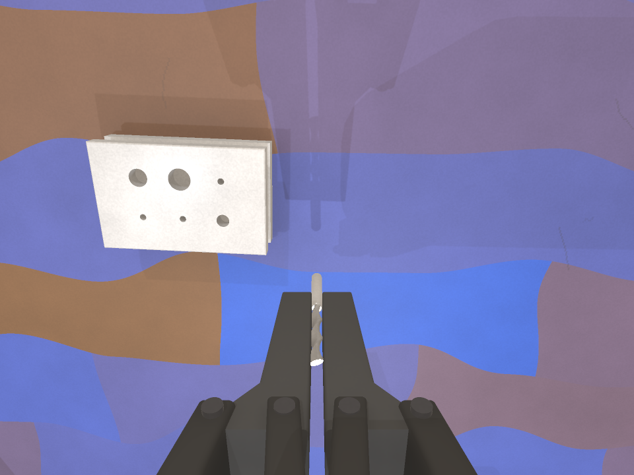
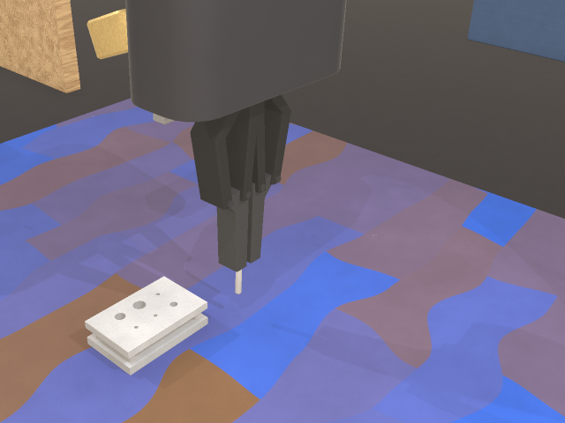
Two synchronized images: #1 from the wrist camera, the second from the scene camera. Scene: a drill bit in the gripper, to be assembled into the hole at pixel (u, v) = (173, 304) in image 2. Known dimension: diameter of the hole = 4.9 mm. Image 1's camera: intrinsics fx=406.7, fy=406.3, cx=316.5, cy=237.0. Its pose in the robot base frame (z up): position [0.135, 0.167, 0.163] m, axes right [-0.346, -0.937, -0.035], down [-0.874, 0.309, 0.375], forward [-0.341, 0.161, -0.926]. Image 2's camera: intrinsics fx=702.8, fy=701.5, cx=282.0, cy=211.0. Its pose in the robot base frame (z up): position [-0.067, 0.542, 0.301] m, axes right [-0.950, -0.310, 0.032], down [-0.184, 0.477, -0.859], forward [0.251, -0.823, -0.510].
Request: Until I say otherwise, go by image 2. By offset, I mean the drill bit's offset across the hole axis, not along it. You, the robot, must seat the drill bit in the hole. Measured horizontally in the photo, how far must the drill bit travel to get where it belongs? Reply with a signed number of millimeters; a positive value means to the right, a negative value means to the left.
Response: -41.6 mm

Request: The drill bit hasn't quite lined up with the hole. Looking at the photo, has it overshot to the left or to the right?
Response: It has overshot to the right.

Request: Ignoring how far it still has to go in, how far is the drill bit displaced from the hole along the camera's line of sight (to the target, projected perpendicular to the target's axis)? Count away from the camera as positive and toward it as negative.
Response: +9.0 mm

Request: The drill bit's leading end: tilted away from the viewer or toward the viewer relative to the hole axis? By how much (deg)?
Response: Toward, 2 deg
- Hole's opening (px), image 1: (222, 220)
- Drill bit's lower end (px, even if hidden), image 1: (316, 277)
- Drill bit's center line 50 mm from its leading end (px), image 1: (316, 358)
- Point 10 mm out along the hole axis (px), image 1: (215, 230)
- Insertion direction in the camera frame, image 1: [0.04, -0.38, 0.93]
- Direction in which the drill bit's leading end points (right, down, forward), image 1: [0.00, -0.37, 0.93]
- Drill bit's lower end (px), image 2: (238, 292)
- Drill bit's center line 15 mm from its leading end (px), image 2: (238, 273)
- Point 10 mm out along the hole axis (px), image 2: (173, 291)
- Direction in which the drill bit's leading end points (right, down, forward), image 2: [-0.05, 0.87, 0.48]
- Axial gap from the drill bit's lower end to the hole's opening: 0.2 mm
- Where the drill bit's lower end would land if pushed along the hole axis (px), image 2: (238, 292)
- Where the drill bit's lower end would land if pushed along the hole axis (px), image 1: (316, 276)
